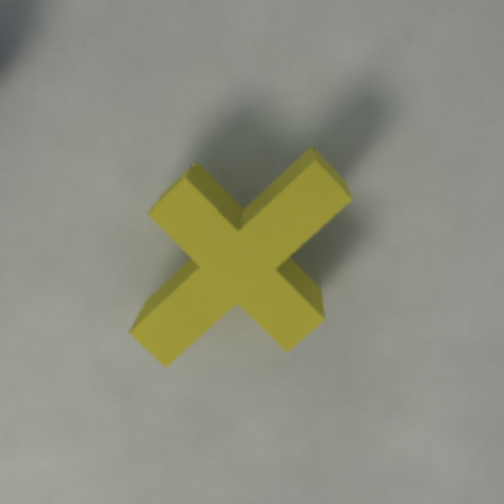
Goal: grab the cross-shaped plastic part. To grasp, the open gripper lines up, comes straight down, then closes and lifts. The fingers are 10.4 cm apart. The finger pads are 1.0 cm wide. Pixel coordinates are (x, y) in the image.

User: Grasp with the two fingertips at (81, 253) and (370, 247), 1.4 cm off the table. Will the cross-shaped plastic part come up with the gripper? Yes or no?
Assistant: Yes
